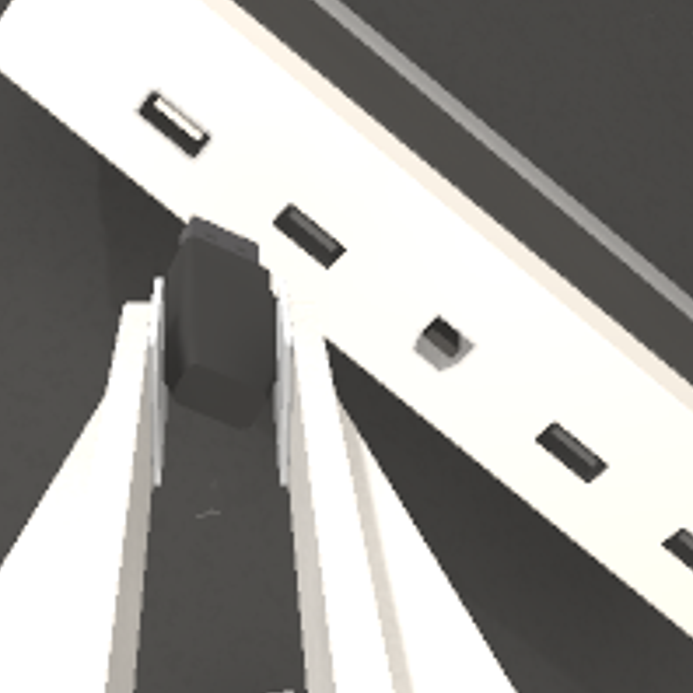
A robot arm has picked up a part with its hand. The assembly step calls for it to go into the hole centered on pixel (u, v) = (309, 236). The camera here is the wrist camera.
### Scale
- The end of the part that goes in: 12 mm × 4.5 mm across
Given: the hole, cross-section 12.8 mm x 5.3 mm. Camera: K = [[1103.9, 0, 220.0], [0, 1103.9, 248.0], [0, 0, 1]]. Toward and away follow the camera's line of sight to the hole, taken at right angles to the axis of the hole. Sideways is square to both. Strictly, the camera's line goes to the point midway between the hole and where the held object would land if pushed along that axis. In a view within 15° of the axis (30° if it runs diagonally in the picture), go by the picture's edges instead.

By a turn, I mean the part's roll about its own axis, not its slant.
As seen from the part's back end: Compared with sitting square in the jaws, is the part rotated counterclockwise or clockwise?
Clockwise
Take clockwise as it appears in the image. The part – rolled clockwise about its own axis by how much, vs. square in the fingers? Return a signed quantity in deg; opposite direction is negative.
26
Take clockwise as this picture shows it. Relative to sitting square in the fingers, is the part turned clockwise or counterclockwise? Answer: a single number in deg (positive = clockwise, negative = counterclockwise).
26
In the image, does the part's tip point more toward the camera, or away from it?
Away
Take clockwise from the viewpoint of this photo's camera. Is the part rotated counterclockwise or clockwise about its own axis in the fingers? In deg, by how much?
Clockwise, 26°
